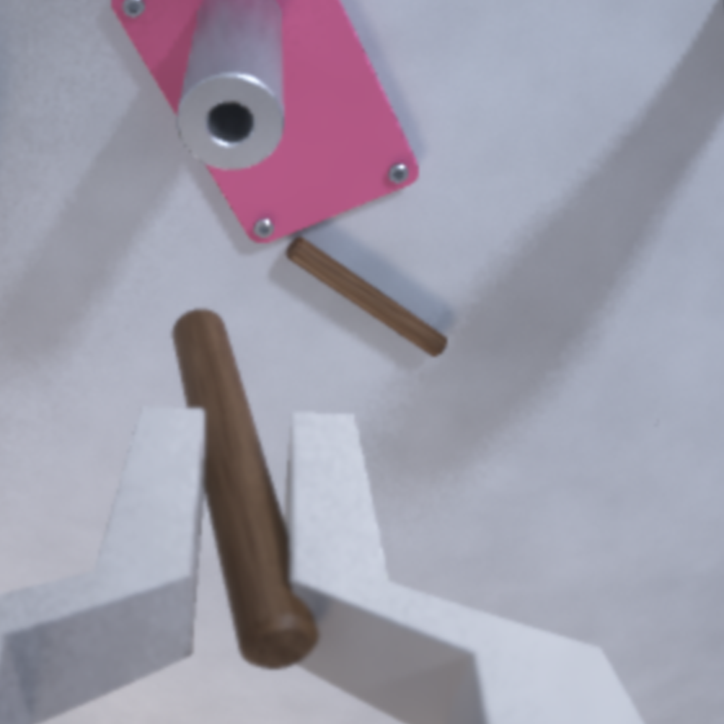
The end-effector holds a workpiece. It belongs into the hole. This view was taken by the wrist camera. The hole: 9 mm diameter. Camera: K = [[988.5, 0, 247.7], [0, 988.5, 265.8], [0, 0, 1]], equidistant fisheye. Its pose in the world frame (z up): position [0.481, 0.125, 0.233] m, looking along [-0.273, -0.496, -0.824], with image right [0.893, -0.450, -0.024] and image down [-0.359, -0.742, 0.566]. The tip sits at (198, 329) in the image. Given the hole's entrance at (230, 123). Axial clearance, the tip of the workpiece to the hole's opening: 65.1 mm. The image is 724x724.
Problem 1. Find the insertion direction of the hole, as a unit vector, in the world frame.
[0.00, 0.00, -1.00]

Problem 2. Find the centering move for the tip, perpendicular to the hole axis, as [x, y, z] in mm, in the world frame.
[1.2, -1.6, 0.0]

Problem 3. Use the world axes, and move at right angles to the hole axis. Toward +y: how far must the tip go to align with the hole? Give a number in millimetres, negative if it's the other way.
-2

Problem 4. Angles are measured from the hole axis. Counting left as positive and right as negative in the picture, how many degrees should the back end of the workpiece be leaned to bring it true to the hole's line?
10°

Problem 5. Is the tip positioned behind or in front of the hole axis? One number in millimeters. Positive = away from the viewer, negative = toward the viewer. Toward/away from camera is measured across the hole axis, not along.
-1

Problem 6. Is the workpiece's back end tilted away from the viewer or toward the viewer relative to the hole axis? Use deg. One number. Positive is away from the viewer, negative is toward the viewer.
-9

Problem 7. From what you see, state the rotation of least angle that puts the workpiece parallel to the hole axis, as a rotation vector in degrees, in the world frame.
[2, -13, 0]

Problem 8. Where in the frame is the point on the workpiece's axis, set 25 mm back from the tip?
(225, 436)

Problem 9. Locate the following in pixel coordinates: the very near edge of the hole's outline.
(232, 102)

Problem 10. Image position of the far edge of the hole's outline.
(228, 143)

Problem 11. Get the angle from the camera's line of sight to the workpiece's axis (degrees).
31

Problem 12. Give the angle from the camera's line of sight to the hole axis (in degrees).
26

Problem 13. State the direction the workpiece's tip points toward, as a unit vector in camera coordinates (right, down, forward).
[-0.17, -0.44, 0.88]

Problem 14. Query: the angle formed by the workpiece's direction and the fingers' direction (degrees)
14

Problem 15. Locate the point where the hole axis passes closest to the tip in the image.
(211, 334)

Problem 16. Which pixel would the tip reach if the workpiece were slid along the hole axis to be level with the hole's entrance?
(220, 119)
